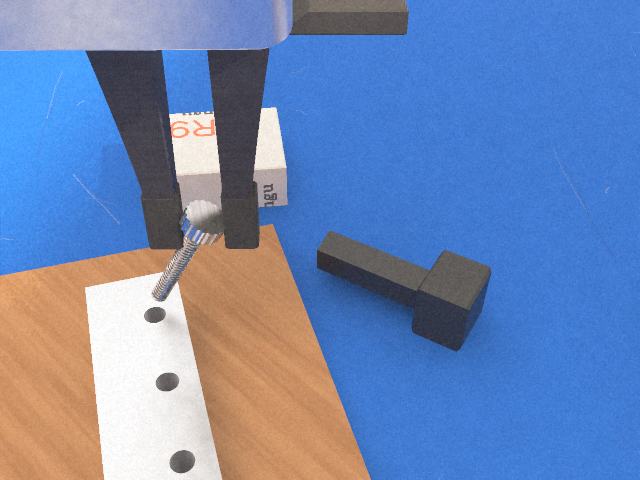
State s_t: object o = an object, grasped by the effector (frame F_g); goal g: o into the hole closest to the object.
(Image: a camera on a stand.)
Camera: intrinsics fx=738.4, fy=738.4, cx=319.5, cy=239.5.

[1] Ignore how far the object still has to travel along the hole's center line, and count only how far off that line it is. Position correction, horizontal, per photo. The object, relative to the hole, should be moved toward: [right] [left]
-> Left
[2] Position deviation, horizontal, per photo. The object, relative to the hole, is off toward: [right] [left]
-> Right
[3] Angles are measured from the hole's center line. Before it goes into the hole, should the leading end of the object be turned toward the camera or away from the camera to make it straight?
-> toward
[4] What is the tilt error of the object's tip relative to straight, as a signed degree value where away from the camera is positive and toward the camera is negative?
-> +12°
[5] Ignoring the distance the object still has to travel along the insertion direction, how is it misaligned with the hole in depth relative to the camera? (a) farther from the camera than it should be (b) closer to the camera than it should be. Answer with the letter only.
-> a
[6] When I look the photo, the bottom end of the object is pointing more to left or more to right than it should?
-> left
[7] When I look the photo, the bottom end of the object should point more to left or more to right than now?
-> right
